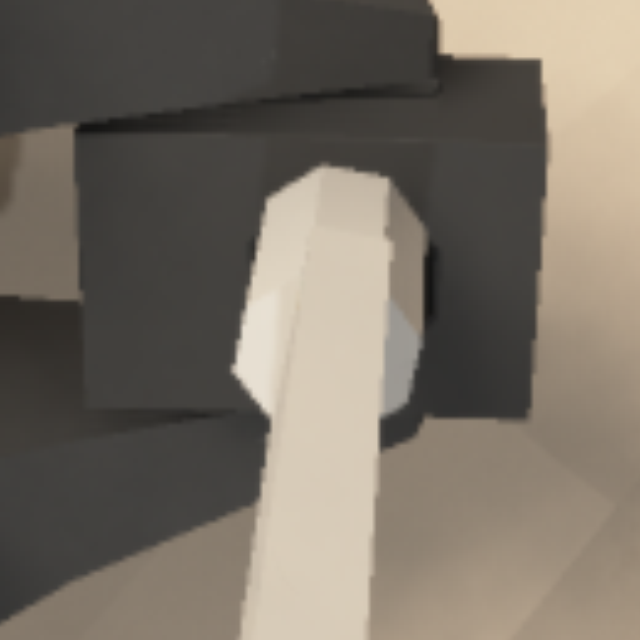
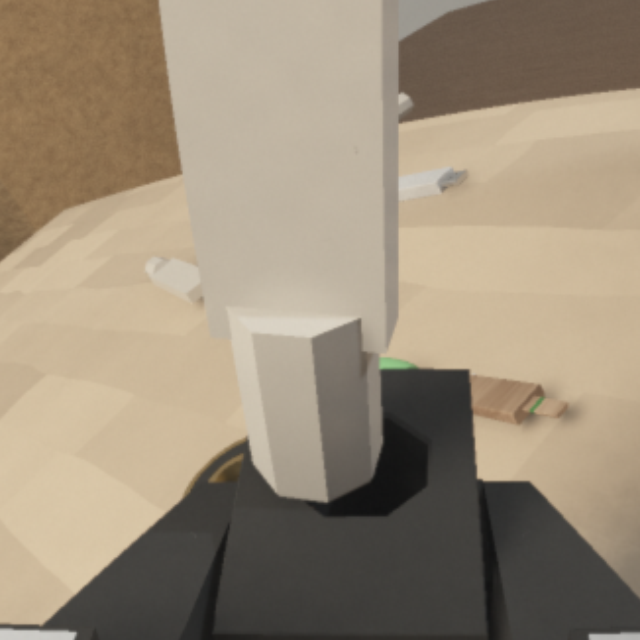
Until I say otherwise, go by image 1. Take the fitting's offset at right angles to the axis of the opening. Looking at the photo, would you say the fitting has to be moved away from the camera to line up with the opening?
Yes
